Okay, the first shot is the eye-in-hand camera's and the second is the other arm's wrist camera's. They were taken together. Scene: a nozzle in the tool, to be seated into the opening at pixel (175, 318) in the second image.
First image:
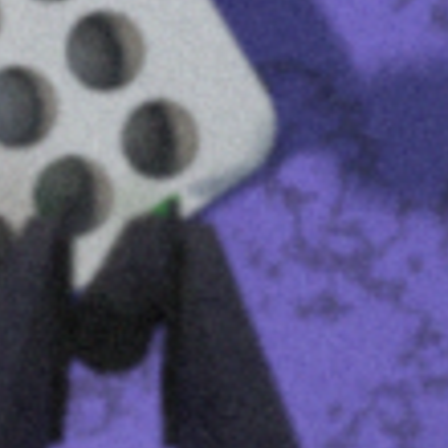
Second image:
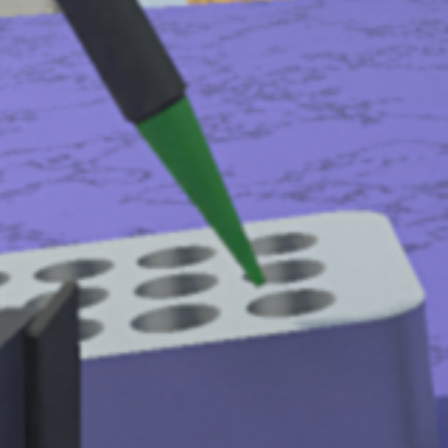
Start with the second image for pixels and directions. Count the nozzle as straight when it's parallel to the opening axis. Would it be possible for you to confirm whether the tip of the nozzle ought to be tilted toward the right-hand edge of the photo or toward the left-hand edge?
It ought to be tilted toward the left-hand edge.
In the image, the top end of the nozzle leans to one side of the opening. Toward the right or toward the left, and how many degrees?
Toward the left, 22°
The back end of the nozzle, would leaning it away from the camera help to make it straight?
No
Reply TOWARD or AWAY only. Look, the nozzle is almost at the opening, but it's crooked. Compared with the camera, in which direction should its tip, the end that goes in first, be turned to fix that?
AWAY
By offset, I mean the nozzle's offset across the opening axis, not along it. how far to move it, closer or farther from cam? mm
farther, 9 mm
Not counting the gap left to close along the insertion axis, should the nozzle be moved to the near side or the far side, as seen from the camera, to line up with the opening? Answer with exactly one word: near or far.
far
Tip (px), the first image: [175, 197]
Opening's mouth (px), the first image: [73, 196]
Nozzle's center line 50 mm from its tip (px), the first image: [130, 290]
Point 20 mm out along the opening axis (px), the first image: [96, 205]
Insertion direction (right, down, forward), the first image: [-0.20, -0.04, 0.98]
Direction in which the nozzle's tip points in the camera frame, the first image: [0.15, -0.20, 0.97]
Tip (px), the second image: [261, 285]
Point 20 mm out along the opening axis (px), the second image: [156, 185]
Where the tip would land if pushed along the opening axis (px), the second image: [266, 323]
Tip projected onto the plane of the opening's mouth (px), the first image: [166, 195]
